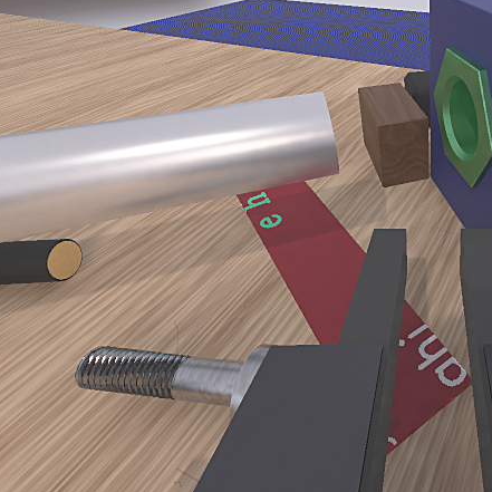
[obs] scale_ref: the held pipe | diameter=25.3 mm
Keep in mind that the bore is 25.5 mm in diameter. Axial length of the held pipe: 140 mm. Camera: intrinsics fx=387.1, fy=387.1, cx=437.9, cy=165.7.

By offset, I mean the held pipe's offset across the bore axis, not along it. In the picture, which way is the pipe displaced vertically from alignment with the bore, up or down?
Up
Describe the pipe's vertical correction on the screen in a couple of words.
Move it down
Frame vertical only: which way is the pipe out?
Toward the top
